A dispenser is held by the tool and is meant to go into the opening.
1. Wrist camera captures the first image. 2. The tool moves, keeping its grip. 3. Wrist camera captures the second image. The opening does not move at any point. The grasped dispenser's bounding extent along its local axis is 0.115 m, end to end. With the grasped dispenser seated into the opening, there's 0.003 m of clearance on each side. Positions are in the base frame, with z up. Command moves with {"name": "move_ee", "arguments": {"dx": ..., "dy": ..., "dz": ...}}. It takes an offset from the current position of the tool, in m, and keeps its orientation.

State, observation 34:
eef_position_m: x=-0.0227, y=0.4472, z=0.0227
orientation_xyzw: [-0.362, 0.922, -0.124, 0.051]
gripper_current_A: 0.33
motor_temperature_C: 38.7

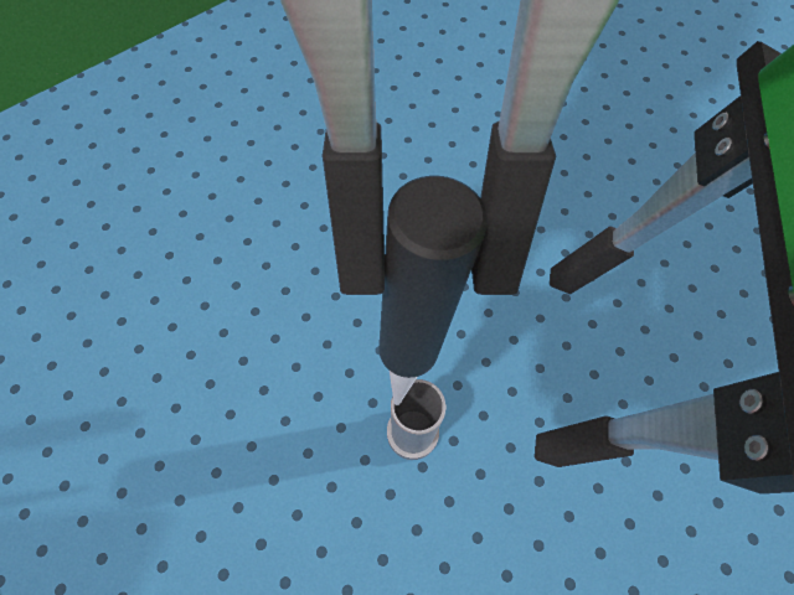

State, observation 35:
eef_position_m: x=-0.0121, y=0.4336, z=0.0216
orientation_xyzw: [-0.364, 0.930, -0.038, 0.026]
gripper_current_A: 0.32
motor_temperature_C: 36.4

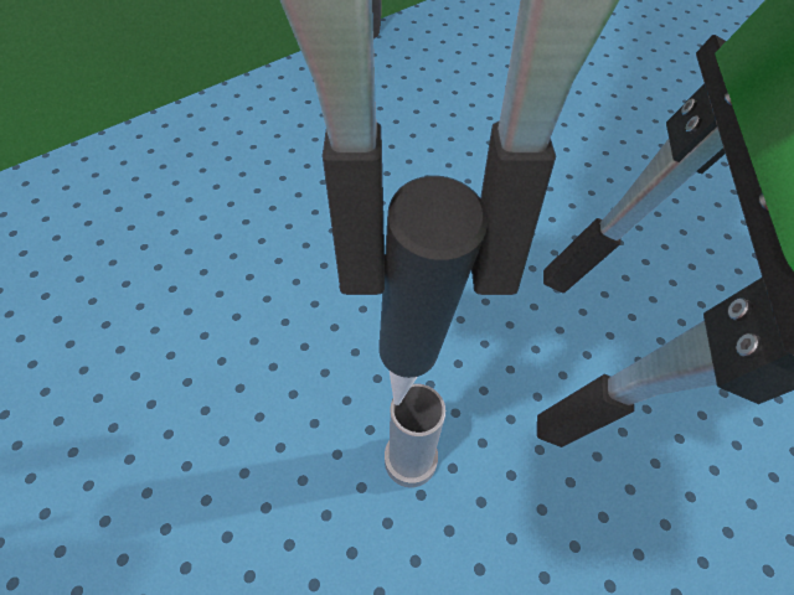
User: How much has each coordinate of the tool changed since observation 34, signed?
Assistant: x=0.0106, y=-0.0136, z=-0.0011
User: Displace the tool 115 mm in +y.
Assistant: {"name": "move_ee", "arguments": {"dx": 0.0000, "dy": 0.1150, "dz": 0.0000}}
